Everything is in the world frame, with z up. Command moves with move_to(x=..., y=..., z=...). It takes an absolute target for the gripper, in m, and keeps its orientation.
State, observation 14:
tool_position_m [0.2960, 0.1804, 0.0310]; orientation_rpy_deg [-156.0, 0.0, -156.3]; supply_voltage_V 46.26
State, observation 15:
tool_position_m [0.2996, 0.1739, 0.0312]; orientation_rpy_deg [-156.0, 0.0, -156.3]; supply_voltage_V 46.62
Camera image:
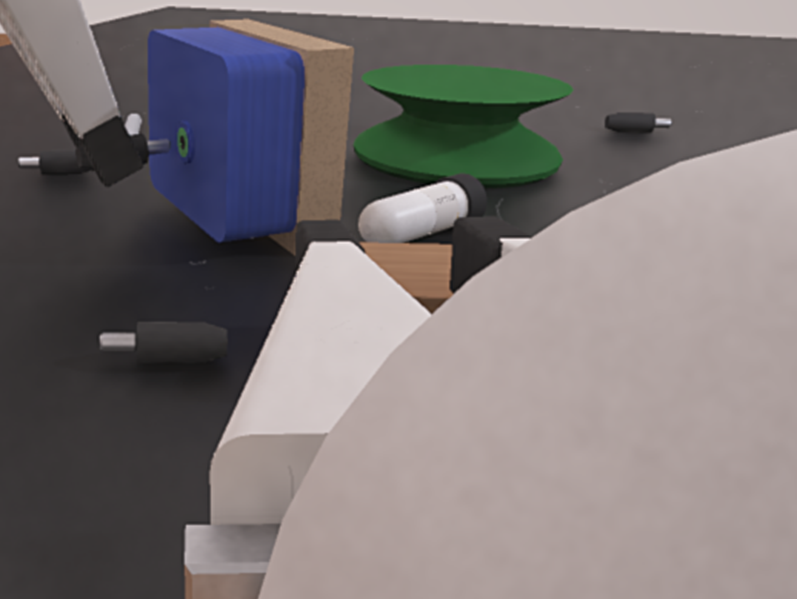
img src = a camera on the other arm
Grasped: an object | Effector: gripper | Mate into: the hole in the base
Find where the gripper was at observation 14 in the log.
[0.2960, 0.1804, 0.0310]
